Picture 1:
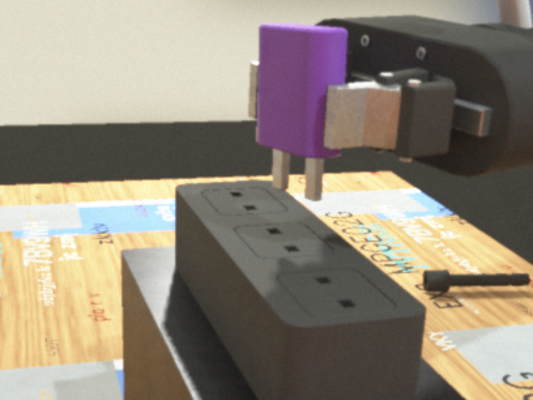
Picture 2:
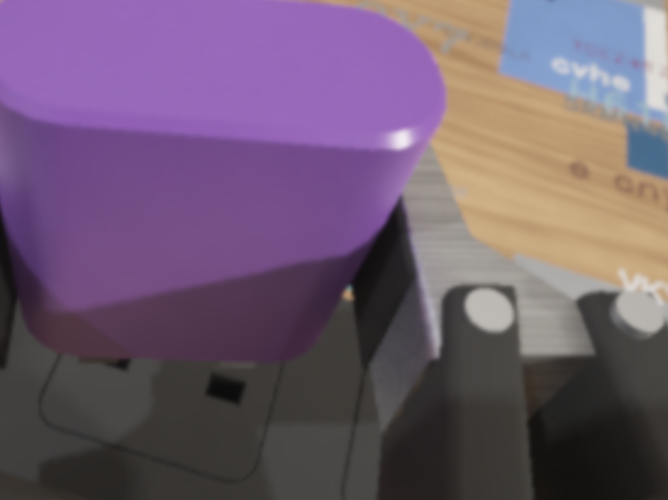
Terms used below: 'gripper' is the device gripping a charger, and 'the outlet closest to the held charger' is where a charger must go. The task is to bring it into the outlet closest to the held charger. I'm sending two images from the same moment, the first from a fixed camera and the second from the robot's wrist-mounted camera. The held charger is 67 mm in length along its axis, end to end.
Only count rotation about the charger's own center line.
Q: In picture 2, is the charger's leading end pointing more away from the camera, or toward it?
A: Away
